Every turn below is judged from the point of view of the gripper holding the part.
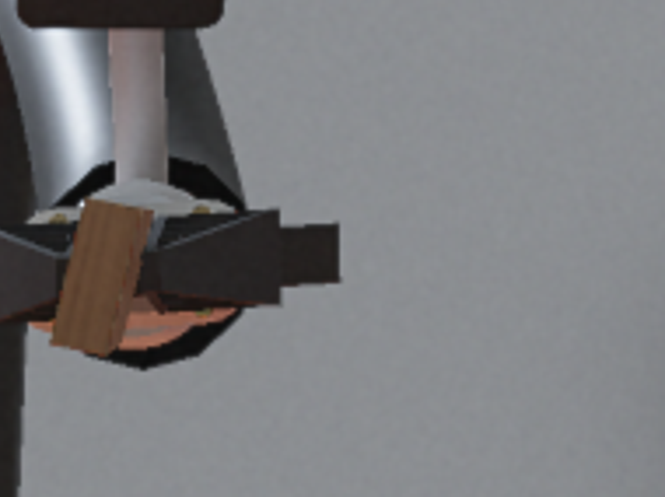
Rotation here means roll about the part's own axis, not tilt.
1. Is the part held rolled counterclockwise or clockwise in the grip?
counterclockwise
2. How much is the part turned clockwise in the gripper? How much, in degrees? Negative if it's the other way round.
-14.8
